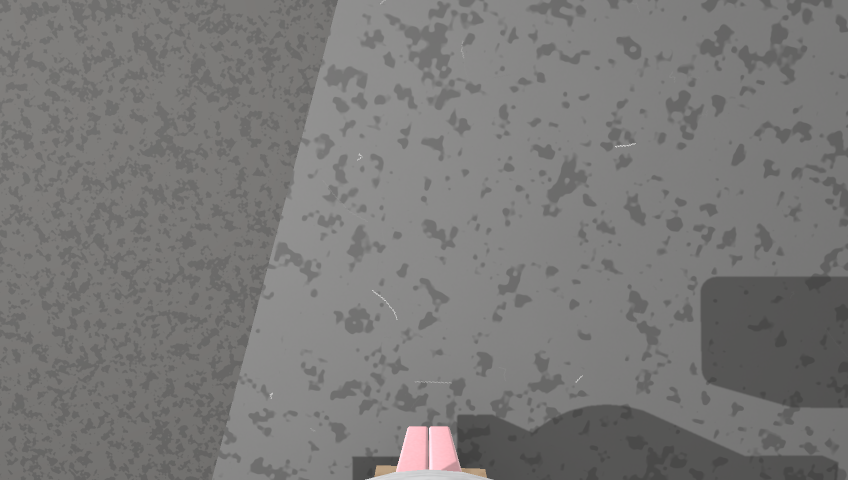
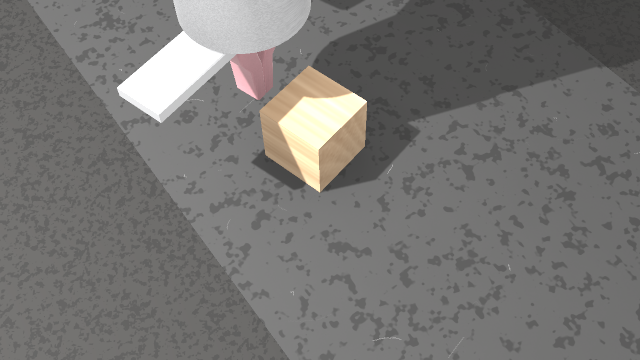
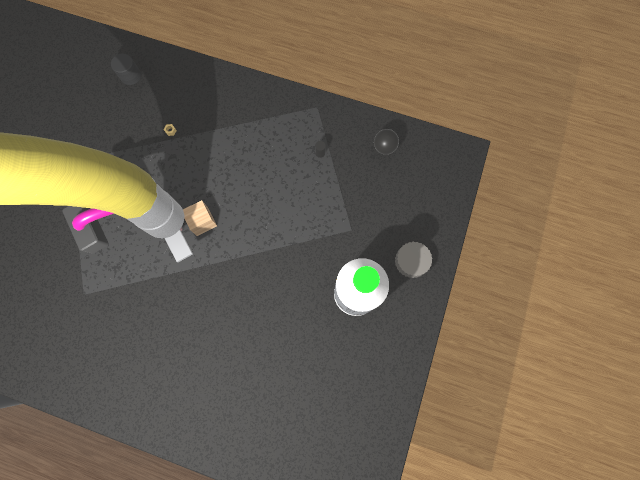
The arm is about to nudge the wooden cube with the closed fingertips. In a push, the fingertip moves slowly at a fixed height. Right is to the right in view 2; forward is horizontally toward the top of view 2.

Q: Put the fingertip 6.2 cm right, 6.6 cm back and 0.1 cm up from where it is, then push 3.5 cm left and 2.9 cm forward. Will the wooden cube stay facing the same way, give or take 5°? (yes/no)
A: no
